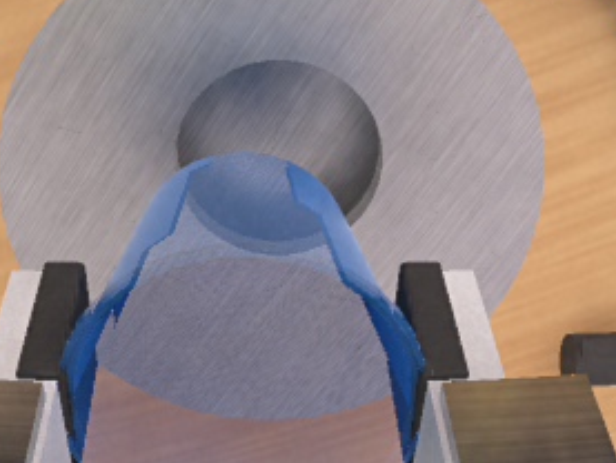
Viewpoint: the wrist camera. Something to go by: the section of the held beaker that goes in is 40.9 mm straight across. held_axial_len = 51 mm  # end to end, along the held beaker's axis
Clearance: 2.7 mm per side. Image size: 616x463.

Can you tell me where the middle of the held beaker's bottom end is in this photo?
[242, 248]

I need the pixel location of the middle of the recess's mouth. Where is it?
[278, 161]

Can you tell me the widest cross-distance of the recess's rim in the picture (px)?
208

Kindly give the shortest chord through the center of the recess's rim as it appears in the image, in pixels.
193

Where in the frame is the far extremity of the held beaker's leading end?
[242, 335]

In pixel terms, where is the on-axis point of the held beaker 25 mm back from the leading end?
[242, 319]

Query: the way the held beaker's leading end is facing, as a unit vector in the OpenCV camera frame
[0.00, -0.34, 0.94]

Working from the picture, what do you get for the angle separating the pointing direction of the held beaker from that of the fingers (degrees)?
9

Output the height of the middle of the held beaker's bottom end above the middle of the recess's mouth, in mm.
31.0

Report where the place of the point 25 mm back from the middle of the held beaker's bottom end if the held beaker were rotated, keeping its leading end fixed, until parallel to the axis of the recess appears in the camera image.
[239, 313]

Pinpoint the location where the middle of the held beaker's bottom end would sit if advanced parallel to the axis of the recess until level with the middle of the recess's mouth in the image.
[245, 187]

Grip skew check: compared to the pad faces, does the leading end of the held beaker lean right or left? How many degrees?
0 degrees

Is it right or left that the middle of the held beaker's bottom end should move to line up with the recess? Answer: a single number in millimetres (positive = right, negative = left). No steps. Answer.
7.4

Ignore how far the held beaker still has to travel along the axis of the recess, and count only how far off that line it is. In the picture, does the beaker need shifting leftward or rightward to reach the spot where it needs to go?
It needs shifting rightward.

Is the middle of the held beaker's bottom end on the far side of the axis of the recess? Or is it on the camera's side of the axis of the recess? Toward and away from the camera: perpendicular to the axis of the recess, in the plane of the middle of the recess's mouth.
far side

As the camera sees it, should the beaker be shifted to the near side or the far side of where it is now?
the near side

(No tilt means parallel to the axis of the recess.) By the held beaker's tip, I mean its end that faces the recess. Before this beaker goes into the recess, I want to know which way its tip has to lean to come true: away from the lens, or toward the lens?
Away from the lens

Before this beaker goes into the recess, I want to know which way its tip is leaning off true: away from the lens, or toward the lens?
Toward the lens
